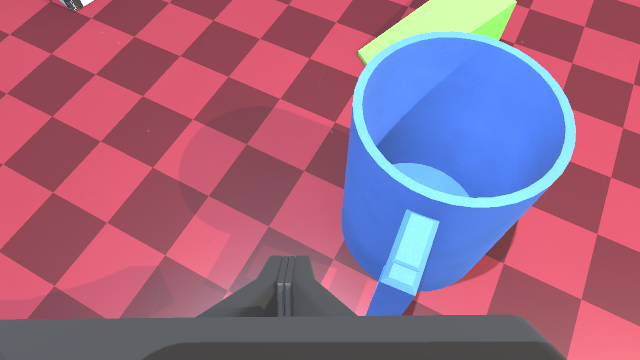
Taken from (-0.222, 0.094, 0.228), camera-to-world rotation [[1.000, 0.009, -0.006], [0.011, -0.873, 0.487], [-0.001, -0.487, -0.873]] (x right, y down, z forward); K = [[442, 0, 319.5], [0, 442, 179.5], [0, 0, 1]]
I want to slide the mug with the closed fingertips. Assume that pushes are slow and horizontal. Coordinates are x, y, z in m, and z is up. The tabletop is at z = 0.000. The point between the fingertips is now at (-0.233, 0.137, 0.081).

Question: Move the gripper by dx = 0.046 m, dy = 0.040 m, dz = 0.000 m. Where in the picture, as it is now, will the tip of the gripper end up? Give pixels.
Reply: (414, 180)

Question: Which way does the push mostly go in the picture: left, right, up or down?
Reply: right

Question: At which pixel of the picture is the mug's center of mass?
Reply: (424, 195)

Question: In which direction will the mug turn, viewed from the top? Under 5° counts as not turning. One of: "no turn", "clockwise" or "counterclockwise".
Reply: no turn

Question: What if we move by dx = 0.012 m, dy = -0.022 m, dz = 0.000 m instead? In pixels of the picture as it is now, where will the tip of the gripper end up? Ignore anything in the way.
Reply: (326, 349)

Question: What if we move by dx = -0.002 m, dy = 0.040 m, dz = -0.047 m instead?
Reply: (294, 225)

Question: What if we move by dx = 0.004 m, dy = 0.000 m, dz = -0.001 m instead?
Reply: (301, 283)

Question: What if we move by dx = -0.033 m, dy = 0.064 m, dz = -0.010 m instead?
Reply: (221, 140)

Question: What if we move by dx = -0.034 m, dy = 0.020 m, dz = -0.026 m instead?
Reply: (213, 250)

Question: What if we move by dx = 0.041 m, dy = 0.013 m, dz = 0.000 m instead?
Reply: (407, 247)

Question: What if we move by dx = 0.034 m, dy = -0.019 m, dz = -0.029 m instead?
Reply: (382, 355)
